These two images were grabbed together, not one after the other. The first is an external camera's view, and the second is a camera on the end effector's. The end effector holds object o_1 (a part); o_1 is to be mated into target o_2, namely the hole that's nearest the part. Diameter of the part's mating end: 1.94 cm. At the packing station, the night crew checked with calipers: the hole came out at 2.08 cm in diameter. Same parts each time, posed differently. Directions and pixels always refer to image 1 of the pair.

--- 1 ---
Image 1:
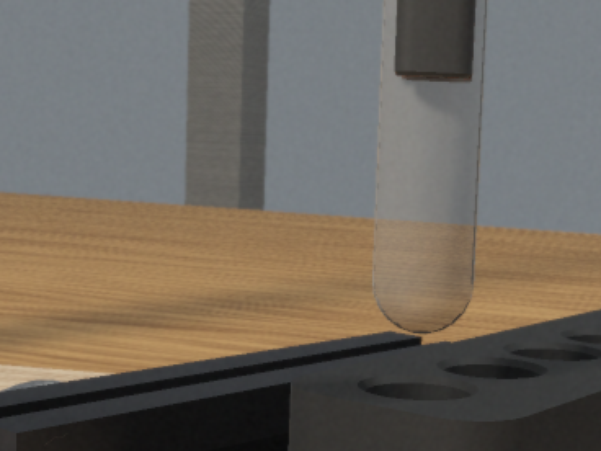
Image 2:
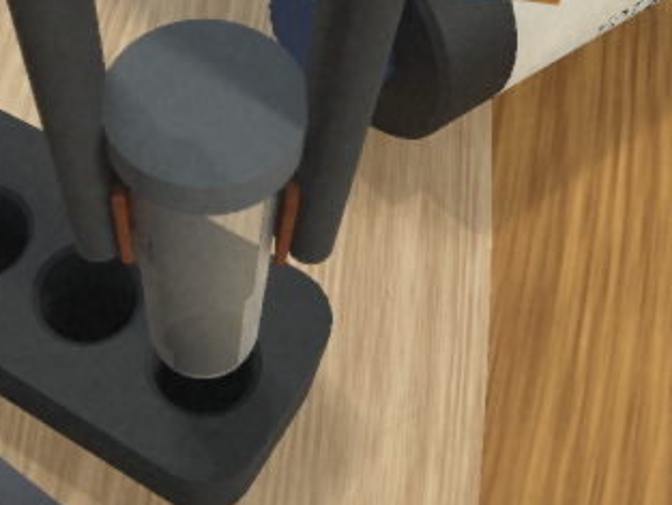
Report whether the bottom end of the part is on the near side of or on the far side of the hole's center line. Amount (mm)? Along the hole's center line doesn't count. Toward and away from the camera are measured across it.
0.0 mm

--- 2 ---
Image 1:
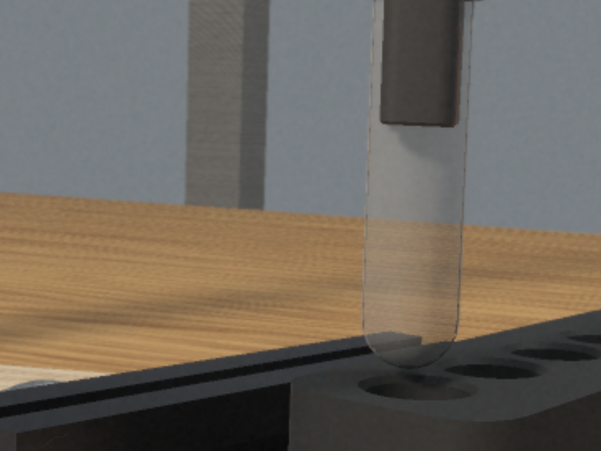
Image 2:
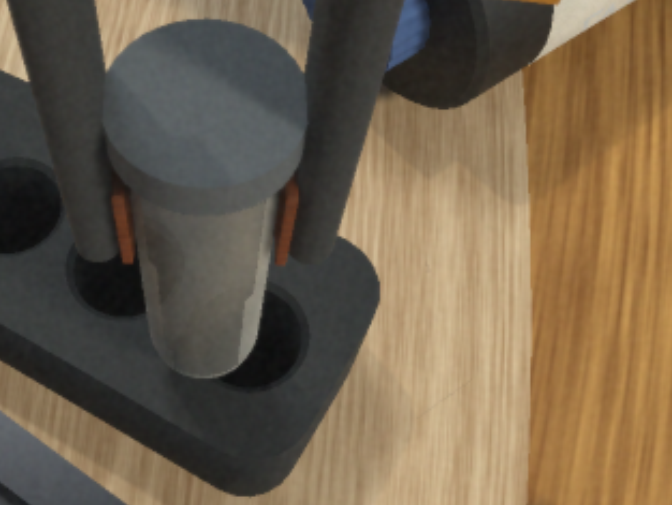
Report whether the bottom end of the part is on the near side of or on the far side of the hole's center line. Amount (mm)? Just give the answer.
far side, 8.6 mm

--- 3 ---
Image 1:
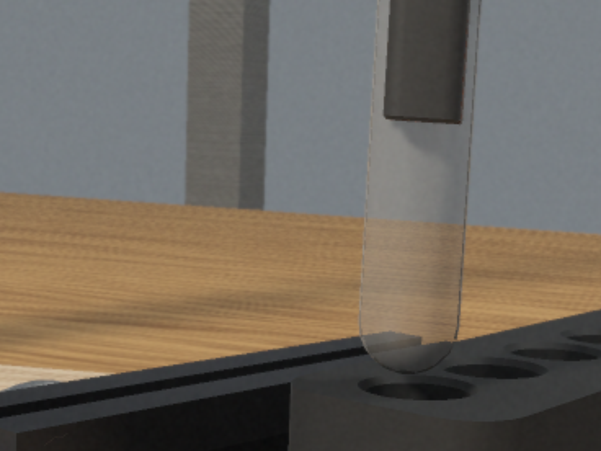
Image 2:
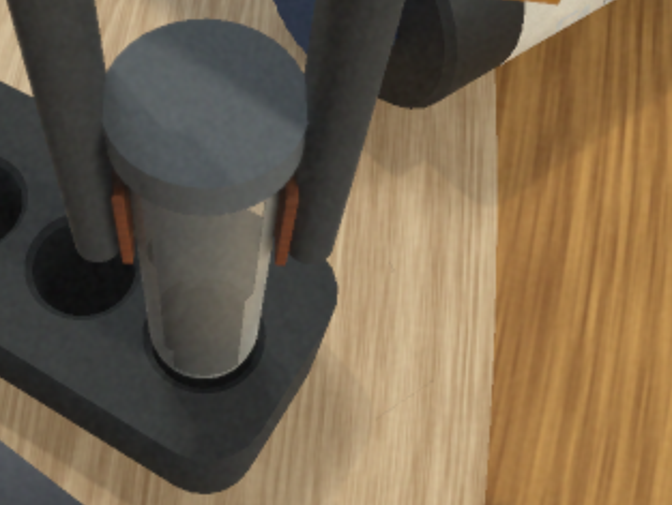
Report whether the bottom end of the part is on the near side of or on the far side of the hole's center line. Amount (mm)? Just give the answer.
far side, 0.3 mm

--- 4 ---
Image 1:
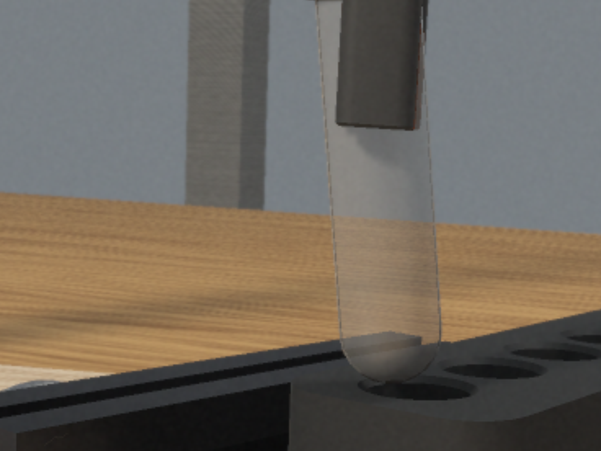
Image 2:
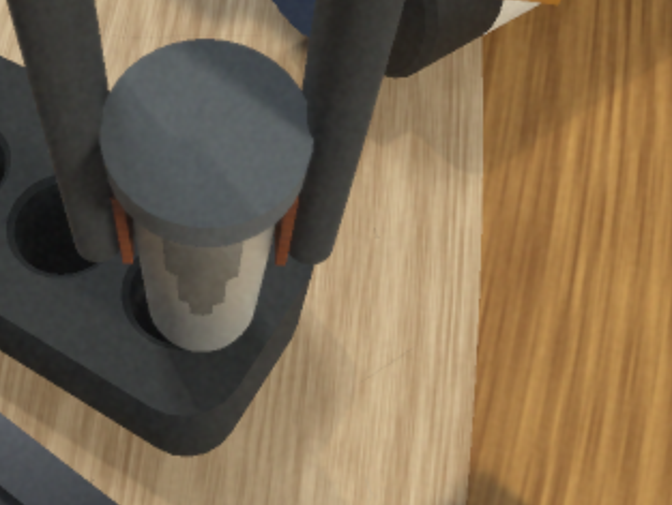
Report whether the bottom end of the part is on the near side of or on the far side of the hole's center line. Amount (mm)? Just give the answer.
near side, 3.5 mm

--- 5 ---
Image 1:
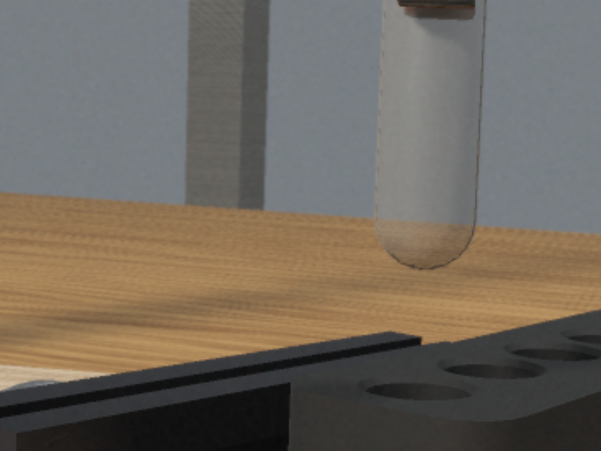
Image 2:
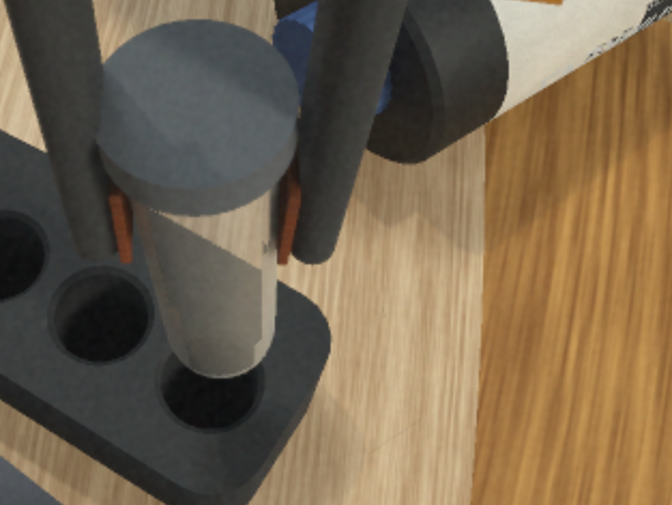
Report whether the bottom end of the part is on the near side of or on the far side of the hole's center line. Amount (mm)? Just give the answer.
near side, 2.1 mm
